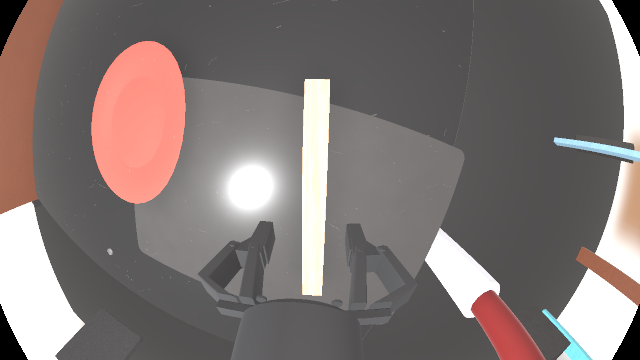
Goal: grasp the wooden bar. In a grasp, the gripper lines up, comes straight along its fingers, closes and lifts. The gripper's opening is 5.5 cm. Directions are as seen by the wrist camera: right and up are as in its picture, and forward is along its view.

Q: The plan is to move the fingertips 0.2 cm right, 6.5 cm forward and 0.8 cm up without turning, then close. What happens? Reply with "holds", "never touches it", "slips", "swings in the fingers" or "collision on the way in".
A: holds

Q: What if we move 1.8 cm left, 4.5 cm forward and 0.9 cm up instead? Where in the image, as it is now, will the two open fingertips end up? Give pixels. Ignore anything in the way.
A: [265, 210] and [321, 212]

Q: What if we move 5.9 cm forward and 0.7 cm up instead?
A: [285, 210] and [338, 212]

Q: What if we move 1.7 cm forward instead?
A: [278, 225] and [343, 227]

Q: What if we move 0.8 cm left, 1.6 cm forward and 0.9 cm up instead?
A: [268, 215] and [333, 217]

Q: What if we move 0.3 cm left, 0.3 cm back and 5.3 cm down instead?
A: [273, 291] and [340, 294]

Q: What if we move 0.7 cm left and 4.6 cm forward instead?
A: [276, 219] and [332, 221]

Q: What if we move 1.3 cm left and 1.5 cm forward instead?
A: [263, 225] and [328, 228]

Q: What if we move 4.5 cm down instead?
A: [276, 282] and [344, 284]
